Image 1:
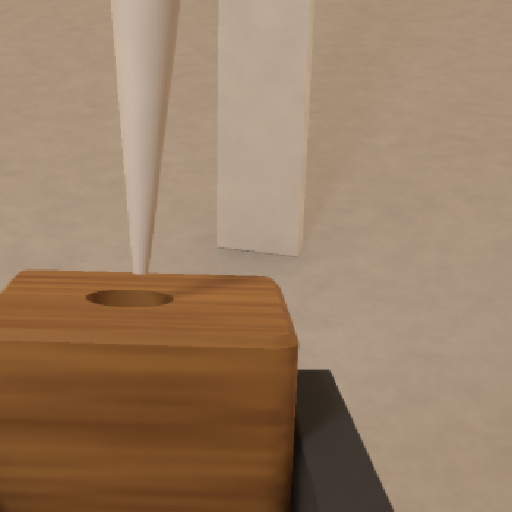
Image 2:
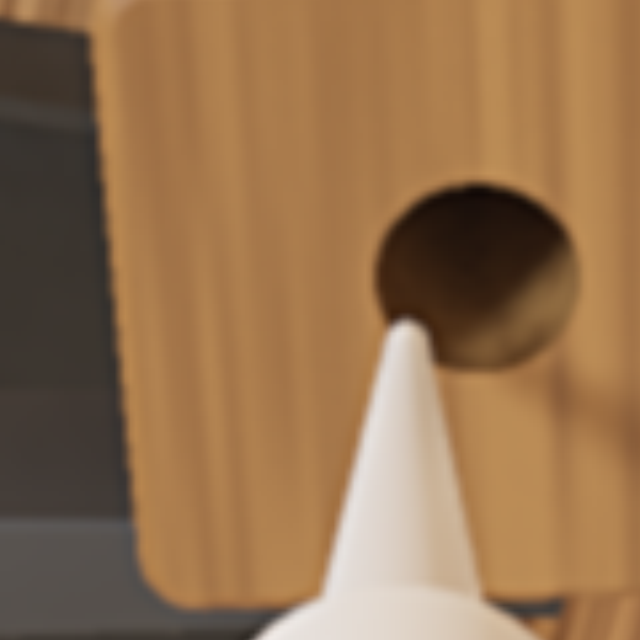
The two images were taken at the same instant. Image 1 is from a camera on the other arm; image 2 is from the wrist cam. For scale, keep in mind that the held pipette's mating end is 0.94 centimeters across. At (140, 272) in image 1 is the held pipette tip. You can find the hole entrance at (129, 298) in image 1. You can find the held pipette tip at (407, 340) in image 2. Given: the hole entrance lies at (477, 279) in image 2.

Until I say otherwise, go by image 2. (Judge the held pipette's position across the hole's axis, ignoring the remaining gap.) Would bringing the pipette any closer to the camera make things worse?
No
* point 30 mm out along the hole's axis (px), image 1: (133, 43)
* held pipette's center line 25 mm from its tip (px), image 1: (144, 54)
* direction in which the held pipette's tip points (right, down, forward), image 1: [-0.02, 0.97, 0.25]
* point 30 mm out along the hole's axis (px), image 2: (480, 563)
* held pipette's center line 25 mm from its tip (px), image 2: (403, 581)
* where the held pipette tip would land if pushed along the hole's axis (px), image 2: (407, 307)
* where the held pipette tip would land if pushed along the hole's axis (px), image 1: (140, 304)
